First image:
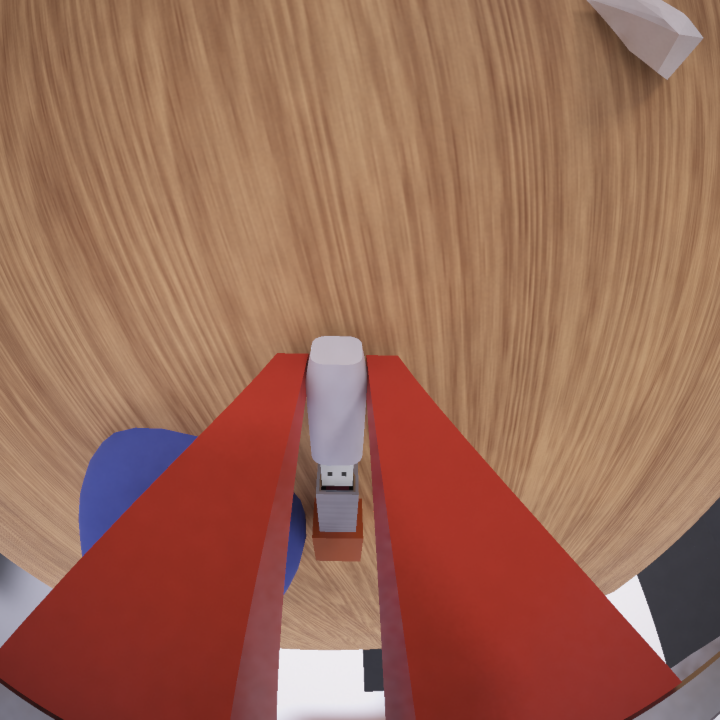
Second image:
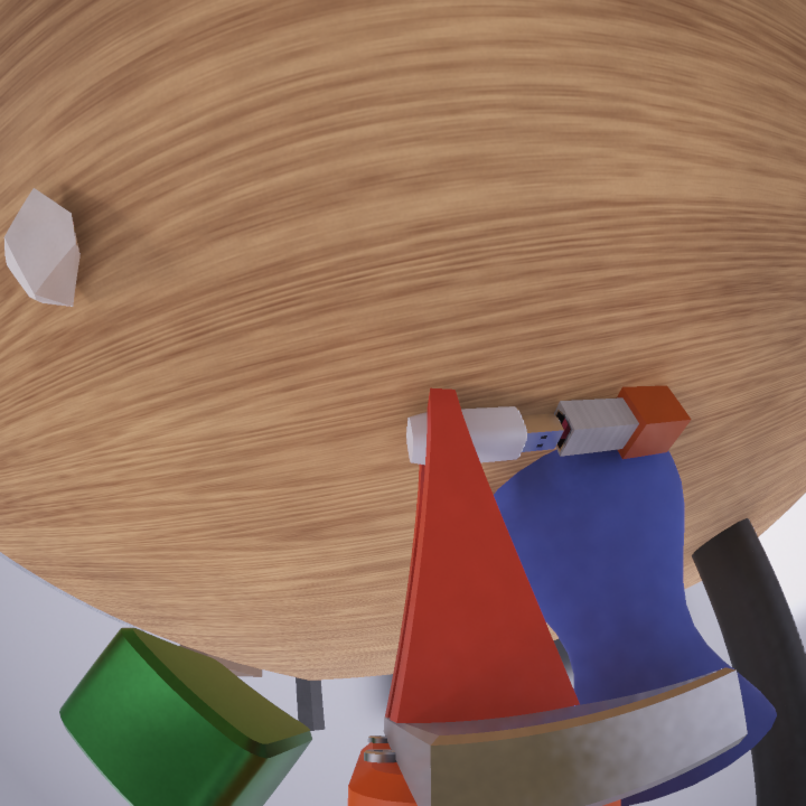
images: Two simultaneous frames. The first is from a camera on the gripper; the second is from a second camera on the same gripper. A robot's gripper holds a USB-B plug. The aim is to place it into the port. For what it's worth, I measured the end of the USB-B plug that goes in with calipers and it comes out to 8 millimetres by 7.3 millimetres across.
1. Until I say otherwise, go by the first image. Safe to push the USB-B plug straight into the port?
Yes. It's lined up and straight, so slide it straight in.
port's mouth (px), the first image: [337, 478]
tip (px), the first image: [337, 475]
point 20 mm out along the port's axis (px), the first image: [337, 429]
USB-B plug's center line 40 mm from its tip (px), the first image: [336, 353]
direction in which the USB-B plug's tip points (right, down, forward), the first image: [-0.04, 0.81, 0.59]
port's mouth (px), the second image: [560, 428]
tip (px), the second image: [555, 429]
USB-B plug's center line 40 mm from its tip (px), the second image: [413, 439]
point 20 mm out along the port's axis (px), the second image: [495, 433]
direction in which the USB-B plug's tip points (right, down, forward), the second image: [0.99, -0.04, 0.13]
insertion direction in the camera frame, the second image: [0.99, -0.04, 0.14]
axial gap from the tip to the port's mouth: 2 mm
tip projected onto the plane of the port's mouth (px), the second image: [560, 429]
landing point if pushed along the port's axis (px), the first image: [337, 478]
